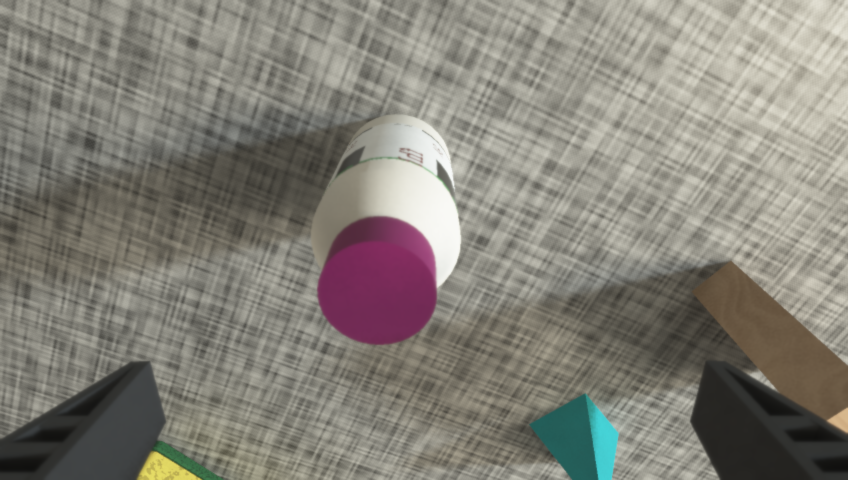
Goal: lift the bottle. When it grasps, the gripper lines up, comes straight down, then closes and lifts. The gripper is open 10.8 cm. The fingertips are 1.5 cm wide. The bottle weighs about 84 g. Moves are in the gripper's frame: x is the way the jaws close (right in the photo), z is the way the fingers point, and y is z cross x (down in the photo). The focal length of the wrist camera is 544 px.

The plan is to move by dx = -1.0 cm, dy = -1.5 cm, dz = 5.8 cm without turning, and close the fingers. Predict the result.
It's held firmly, and lifts cleanly.

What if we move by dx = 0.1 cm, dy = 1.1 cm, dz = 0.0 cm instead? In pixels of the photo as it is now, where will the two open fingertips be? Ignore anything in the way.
[174, 434] and [691, 434]

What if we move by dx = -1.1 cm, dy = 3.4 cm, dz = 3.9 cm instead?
[205, 394] and [574, 394]

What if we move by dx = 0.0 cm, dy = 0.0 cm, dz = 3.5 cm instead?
[218, 301] and [636, 300]

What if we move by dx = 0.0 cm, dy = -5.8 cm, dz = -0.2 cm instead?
[70, 101] and [784, 99]
